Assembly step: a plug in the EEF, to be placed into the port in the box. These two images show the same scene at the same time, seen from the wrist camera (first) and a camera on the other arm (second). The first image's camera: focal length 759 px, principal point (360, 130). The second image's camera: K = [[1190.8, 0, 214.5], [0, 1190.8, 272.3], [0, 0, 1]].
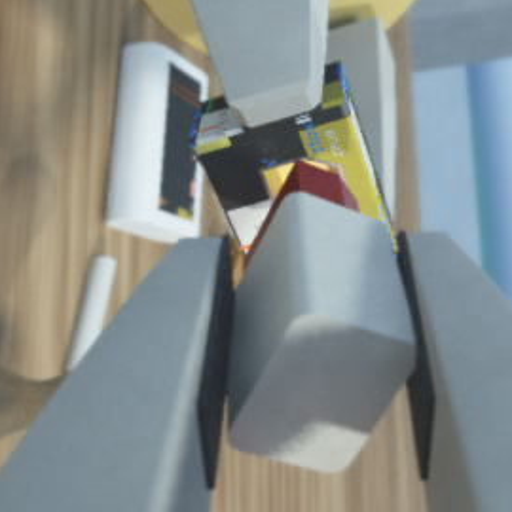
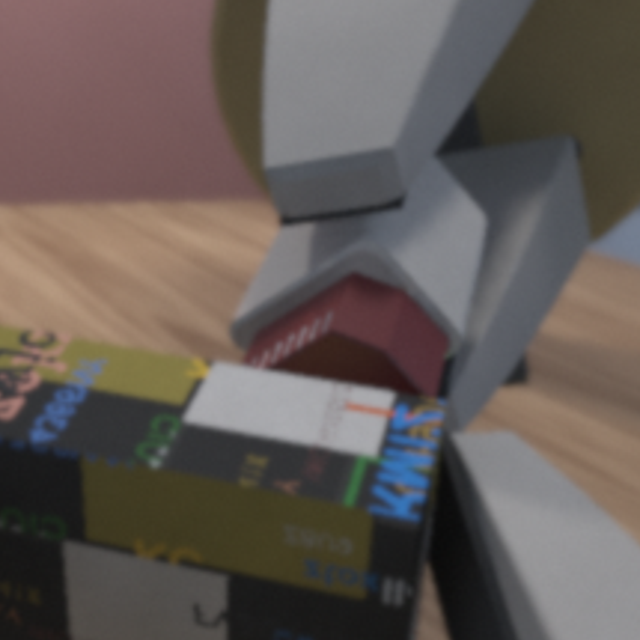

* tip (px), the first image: (303, 222)
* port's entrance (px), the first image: (315, 209)
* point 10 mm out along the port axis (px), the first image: (316, 244)
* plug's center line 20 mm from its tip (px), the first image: (312, 305)
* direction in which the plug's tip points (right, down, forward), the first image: [-0.13, -0.45, 0.89]
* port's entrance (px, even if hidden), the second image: (229, 458)
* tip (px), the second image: (316, 403)
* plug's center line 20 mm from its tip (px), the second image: (356, 295)
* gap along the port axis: 11 mm
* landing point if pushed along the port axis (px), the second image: (289, 473)
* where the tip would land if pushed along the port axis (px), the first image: (303, 183)
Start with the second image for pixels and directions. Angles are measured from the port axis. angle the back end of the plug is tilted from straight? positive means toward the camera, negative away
+3.6°
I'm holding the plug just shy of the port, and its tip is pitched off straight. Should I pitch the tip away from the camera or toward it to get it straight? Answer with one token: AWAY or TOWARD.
TOWARD
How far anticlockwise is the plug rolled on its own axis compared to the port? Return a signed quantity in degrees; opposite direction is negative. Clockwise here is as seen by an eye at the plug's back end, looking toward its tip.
-43.5
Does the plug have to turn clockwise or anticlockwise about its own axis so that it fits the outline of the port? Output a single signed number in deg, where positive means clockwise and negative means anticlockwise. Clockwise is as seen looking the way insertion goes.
-43.5
